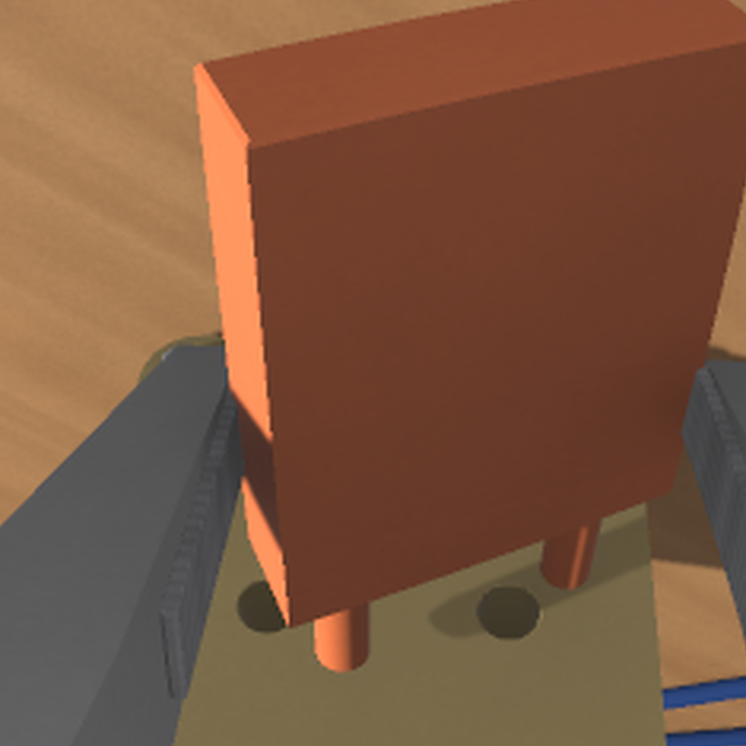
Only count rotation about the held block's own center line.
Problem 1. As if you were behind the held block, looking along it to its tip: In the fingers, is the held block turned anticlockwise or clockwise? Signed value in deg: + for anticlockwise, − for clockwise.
26

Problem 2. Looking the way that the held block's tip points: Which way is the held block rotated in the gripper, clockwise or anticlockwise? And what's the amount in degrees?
Anticlockwise, 26 degrees

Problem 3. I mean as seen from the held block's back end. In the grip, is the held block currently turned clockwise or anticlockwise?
Anticlockwise
